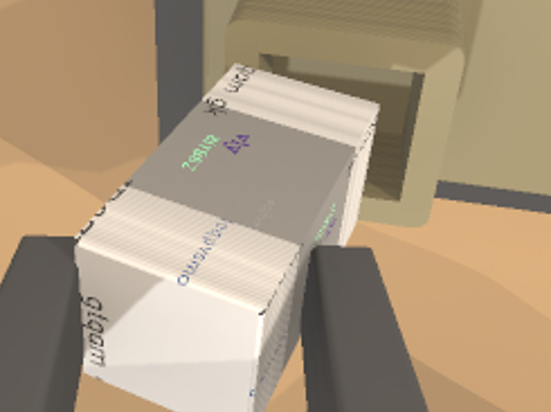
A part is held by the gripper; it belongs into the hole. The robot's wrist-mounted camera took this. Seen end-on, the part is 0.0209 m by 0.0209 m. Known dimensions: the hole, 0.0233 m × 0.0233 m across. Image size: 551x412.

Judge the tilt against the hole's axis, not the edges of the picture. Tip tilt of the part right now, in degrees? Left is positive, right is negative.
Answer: -14°

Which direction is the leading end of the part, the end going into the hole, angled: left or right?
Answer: right

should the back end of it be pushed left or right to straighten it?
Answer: right

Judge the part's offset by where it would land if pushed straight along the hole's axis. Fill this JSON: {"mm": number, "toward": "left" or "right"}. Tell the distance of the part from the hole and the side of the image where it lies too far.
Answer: {"mm": 5, "toward": "left"}

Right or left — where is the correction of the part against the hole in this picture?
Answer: Right
